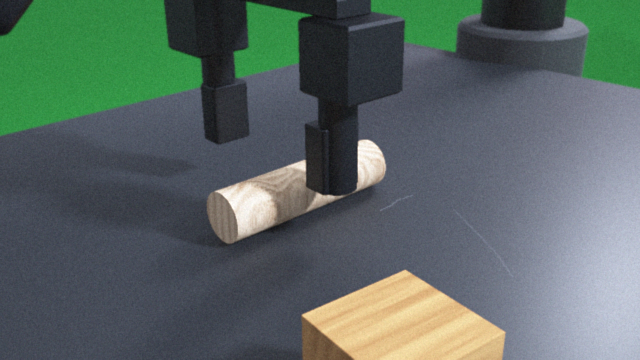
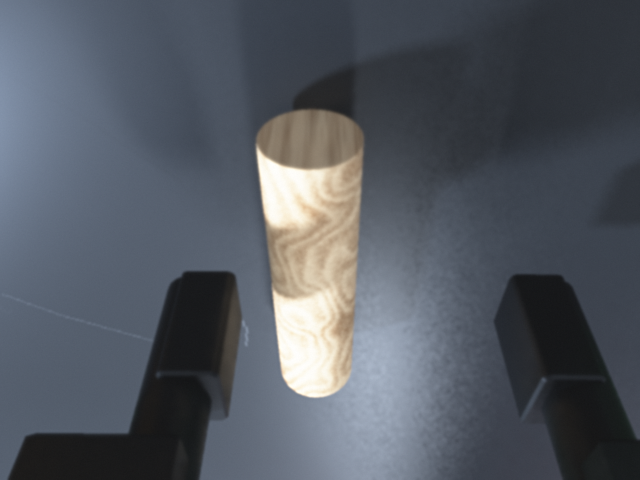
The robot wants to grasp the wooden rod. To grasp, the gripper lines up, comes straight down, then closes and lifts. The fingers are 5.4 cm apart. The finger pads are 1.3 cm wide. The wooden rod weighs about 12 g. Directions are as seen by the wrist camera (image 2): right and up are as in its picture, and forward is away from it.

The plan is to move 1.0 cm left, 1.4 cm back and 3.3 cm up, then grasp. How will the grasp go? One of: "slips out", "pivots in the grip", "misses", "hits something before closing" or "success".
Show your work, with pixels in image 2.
Open fingertips: (174, 121) and (471, 124)
Their height above the table: 0.5 cm
Way in: clear.
The fingers overlap it by 1.4 cm from their tips.
Width at the pads: 1.8 cm
Once gripped, the pads press on it head-on.
Weight: about 12 g
Center of mass: (313, 275), 3.4 cm horizontally from the middle of where it's gripped
The pads can hold that.
Answer: success

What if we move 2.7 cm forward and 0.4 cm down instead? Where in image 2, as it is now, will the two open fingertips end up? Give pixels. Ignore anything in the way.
(255, 299) and (465, 301)

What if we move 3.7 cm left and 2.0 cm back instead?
(3, 308) and (320, 311)
